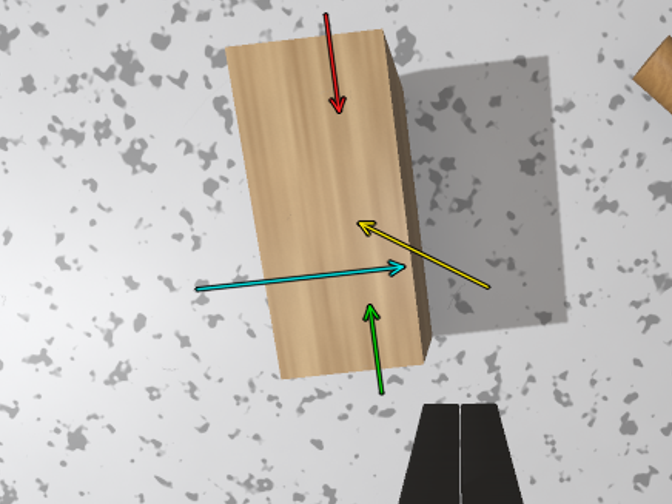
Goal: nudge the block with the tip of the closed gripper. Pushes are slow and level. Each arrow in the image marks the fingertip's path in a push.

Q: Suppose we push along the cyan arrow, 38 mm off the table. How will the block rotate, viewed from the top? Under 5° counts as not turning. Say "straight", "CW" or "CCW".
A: CCW
